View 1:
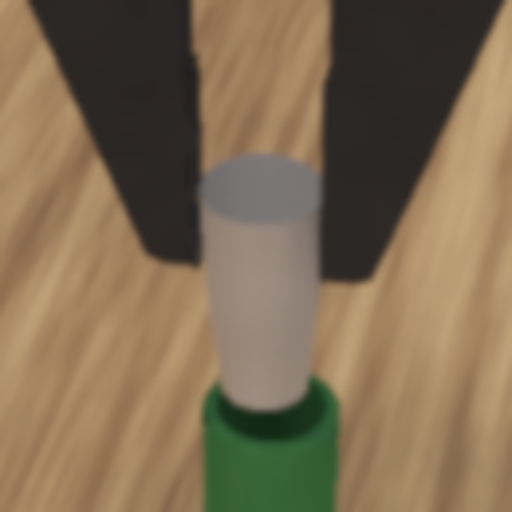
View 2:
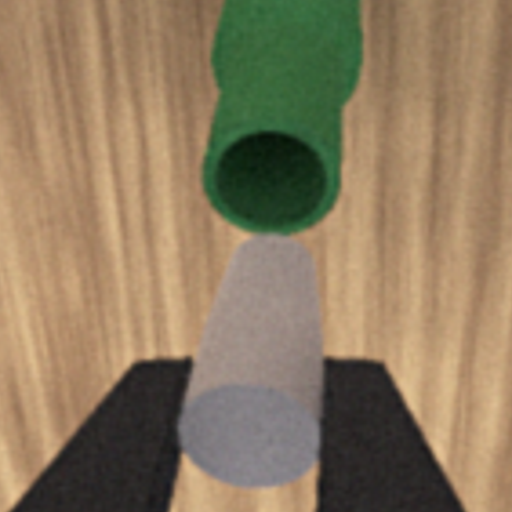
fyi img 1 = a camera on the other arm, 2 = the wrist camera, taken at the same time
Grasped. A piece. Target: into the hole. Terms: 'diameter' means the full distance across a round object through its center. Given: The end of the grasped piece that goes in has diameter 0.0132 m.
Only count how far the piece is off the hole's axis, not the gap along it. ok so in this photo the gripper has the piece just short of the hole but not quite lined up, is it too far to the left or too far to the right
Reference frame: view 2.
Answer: too far to the right
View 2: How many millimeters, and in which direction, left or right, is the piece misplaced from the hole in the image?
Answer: 1.5 mm, right
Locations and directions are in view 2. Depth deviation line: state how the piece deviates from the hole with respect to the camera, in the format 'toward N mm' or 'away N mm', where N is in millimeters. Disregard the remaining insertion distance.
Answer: away 6.7 mm
